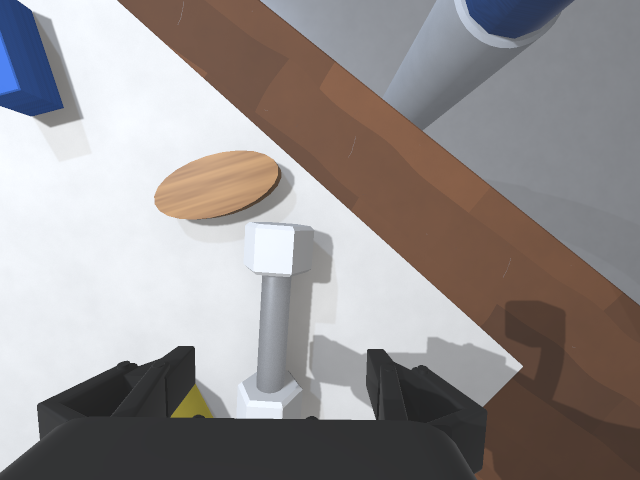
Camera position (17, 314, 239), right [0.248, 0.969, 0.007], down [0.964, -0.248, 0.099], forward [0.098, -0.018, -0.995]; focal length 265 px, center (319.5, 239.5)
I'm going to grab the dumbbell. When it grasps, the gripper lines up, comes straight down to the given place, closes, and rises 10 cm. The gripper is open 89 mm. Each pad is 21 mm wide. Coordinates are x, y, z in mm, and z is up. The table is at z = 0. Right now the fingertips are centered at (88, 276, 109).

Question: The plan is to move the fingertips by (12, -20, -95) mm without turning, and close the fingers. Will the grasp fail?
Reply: No

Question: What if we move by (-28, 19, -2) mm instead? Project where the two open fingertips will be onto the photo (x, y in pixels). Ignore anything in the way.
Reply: (215, 305) and (389, 307)

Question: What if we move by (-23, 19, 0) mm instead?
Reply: (218, 315) and (392, 318)
